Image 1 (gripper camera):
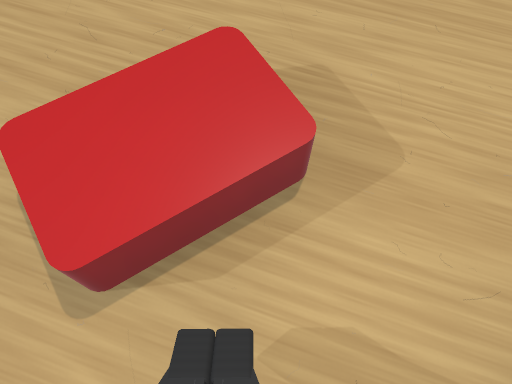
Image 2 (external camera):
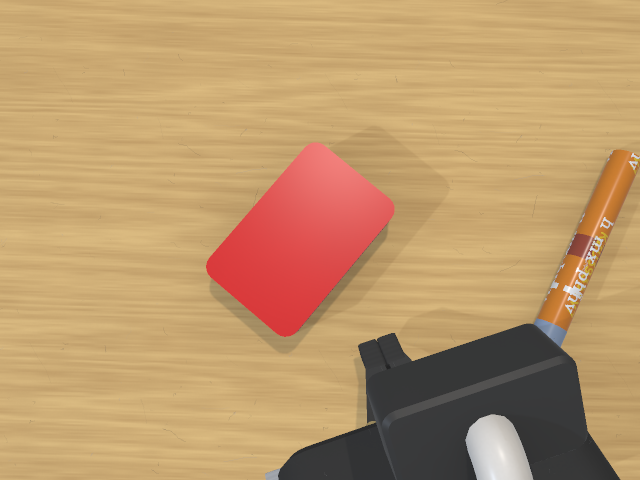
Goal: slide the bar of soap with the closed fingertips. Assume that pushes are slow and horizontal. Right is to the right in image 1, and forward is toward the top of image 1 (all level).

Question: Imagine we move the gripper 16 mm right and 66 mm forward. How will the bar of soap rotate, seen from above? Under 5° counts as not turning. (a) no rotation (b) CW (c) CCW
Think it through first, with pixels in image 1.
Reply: The push goes from (216, 345) to (272, 132).
In image 1, it goes mostly up.
The center of mass is at (166, 151). Projected to the push's height, it's at (162, 143).
The push's line passes right of the center of mass.
Pushing up, right of the center of mass, turns it counterclockwise.
Answer: c
